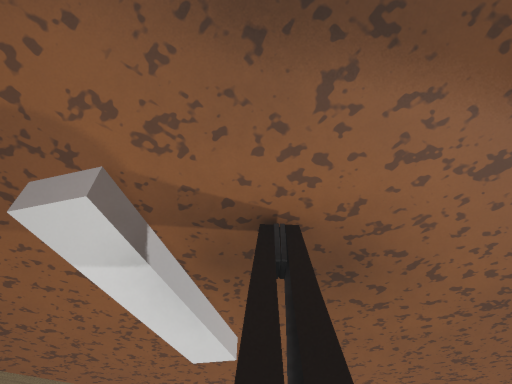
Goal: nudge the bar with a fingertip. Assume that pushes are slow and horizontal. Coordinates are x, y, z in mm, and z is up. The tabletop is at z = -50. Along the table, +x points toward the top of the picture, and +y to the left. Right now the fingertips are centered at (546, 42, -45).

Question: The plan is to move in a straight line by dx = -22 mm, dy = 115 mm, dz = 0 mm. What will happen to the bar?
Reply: It slides, and turns counterclockwise by about 45° (seen from above).
